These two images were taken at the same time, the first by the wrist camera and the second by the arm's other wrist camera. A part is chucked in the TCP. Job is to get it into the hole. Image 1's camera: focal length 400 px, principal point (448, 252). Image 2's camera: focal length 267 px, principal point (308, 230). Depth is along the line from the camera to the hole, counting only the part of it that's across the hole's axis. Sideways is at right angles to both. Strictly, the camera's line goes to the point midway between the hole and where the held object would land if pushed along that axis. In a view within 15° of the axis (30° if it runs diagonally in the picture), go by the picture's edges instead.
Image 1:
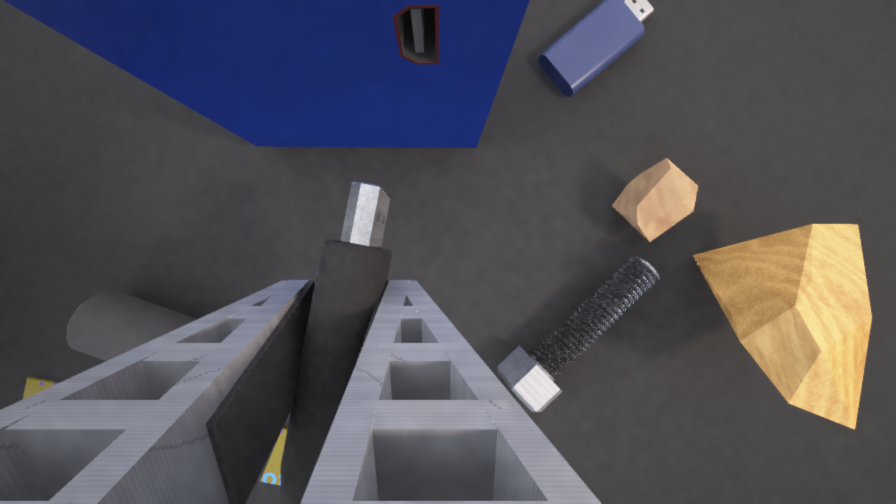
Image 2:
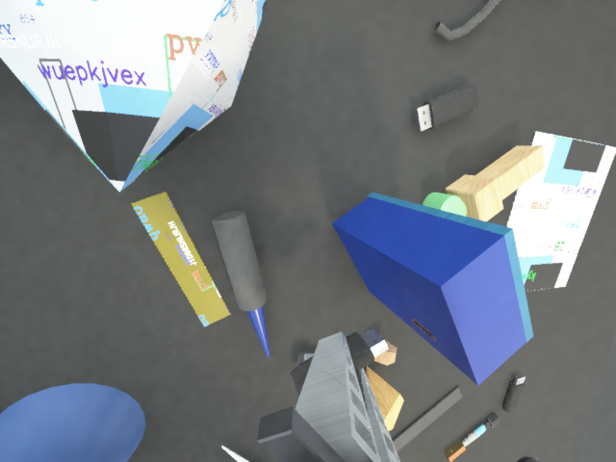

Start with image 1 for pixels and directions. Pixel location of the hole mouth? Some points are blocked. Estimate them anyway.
(418, 38)
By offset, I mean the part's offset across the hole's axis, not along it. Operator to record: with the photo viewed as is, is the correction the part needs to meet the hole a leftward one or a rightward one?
Rightward
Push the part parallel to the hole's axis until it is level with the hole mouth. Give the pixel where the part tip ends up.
(371, 59)
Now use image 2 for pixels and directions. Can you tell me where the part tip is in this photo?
(379, 336)
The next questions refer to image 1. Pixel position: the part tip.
(372, 189)
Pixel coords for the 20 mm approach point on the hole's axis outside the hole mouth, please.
(418, 178)
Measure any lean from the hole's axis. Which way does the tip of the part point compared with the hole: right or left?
Right
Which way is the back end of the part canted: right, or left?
It's canted left.
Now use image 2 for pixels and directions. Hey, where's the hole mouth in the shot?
(423, 328)
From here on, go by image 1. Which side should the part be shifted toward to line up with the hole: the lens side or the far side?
the lens side
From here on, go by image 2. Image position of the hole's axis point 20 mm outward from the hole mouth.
(393, 353)
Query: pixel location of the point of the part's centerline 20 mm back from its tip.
(346, 356)
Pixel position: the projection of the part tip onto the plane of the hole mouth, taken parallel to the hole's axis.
(410, 312)
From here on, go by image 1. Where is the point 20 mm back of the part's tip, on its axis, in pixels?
(348, 313)
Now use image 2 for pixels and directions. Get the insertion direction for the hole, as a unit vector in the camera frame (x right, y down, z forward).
[0.81, -0.57, 0.14]
